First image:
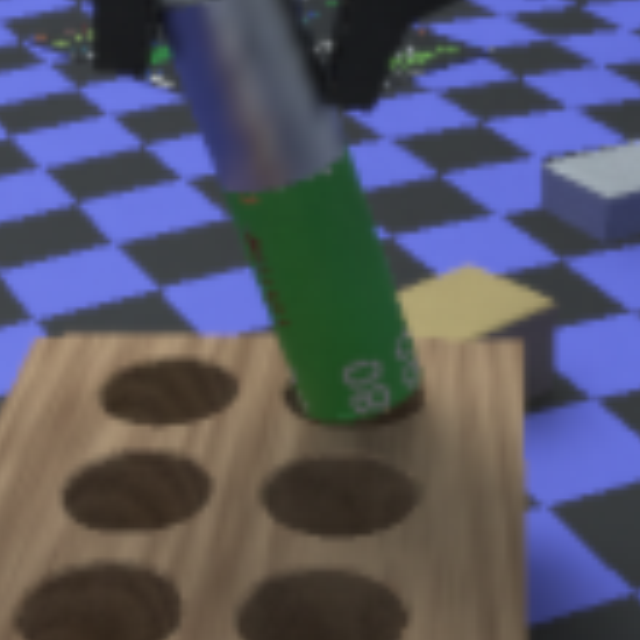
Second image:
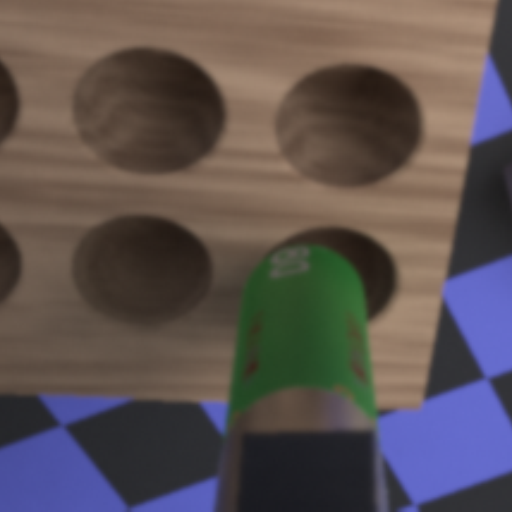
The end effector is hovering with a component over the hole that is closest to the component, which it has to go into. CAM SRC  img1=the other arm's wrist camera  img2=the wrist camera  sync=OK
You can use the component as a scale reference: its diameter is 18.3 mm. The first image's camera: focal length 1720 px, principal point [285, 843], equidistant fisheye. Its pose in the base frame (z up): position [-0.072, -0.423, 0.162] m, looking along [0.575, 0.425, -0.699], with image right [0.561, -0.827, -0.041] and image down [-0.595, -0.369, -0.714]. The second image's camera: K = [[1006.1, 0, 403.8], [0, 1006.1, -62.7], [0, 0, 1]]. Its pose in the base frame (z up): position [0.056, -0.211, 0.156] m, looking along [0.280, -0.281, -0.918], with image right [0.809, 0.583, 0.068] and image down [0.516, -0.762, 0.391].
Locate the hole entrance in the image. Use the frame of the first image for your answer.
[354, 391]

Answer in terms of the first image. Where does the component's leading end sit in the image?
[362, 390]

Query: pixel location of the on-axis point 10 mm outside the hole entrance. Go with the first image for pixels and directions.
[353, 332]

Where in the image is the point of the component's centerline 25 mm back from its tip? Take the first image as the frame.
[310, 240]

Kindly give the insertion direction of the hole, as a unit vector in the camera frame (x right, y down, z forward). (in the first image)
[0.04, 0.71, 0.70]

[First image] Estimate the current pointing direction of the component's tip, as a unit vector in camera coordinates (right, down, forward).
[0.31, 0.69, 0.65]

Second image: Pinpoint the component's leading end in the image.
[303, 301]

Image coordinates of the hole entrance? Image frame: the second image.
[328, 284]

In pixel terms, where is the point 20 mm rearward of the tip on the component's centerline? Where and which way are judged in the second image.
[302, 376]

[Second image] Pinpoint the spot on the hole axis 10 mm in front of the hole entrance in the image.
[328, 334]

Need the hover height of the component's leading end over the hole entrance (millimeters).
2

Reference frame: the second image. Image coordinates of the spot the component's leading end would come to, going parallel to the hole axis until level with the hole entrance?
[303, 290]

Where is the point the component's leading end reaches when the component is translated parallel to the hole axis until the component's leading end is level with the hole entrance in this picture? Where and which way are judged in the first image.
[362, 403]

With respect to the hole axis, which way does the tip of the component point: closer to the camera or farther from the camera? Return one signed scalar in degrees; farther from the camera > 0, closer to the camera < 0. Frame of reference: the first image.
-1

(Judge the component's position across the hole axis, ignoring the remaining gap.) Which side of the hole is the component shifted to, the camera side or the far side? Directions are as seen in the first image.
The camera side, 4 mm.

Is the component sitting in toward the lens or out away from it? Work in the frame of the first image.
in

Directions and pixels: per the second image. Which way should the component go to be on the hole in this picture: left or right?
right

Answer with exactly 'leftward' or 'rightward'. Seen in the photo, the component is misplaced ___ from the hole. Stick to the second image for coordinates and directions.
leftward

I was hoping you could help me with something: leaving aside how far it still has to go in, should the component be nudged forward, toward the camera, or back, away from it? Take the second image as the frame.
forward

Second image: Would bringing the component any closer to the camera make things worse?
No
